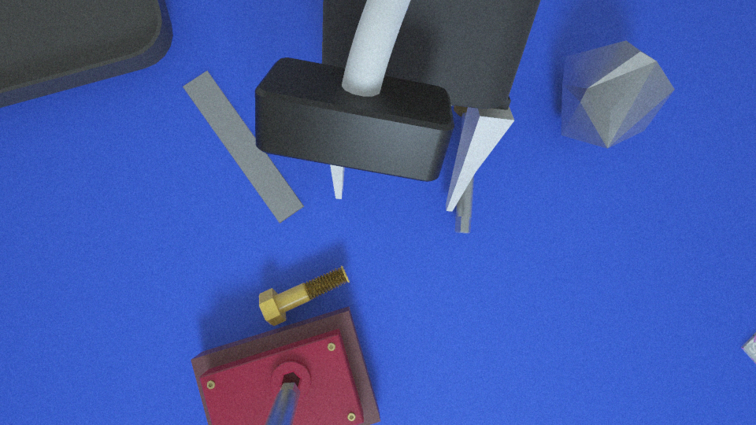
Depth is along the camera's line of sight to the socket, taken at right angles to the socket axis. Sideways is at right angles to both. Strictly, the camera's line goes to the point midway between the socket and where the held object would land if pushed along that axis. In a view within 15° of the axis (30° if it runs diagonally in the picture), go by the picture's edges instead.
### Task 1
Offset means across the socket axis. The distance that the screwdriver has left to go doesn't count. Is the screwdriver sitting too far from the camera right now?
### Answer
No

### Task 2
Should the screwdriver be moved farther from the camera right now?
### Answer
Yes

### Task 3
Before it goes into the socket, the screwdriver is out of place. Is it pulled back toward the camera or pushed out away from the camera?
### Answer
Pulled back

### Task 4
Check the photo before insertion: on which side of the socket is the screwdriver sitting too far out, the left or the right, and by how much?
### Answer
The right, 1.6 mm

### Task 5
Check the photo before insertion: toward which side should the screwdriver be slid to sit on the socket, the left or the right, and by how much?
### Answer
The left, 1.6 mm

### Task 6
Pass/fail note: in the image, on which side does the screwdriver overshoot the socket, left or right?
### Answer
Right

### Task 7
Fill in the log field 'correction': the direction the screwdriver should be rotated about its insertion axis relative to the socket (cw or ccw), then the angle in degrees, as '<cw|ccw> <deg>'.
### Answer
ccw 15.0

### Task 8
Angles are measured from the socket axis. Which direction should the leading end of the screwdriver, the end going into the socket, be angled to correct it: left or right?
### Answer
right

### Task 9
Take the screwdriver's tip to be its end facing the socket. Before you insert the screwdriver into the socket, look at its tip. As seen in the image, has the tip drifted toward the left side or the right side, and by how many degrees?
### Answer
The left side, 2.2 degrees

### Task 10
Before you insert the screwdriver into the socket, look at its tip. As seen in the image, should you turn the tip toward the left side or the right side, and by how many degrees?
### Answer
The right side, 2.2 degrees
